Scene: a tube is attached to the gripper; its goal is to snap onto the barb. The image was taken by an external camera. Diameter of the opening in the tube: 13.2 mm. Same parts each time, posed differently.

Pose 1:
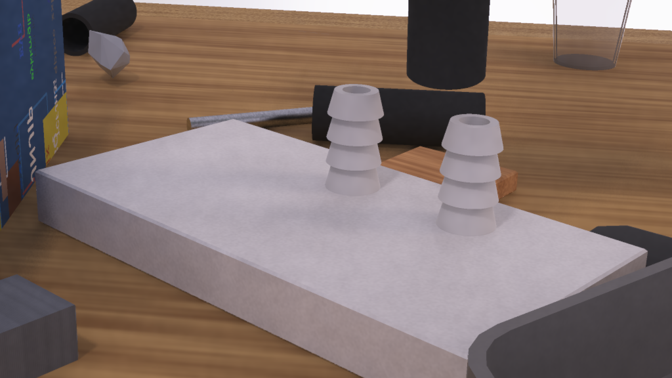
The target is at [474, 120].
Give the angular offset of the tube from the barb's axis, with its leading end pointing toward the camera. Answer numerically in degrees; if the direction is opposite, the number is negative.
-8

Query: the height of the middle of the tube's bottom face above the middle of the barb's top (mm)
7.0 mm

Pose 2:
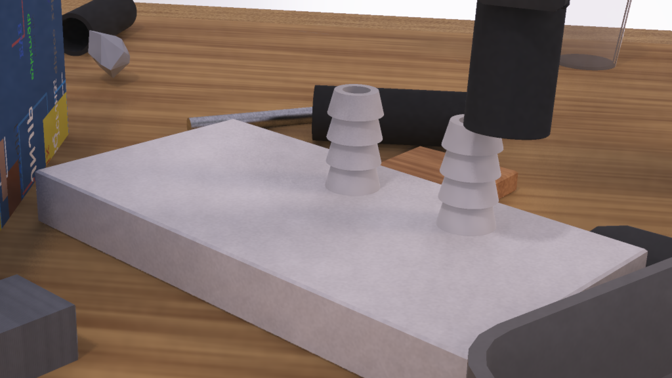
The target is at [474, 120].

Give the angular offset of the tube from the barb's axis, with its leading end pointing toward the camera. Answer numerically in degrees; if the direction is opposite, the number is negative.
6

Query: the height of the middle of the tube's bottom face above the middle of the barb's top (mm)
2.3 mm

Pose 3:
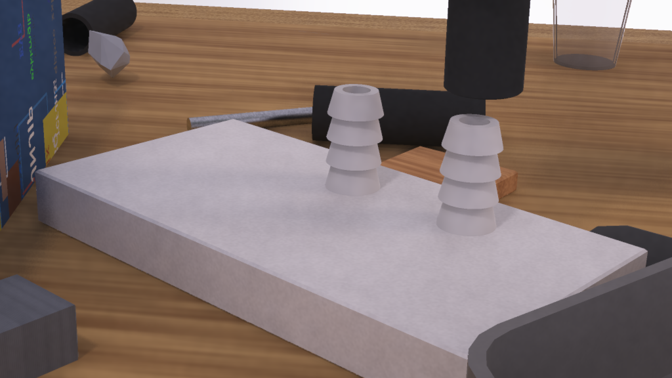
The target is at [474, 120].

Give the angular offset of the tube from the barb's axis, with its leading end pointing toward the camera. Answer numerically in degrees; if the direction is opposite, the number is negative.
-2

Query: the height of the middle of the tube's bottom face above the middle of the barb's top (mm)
4.9 mm
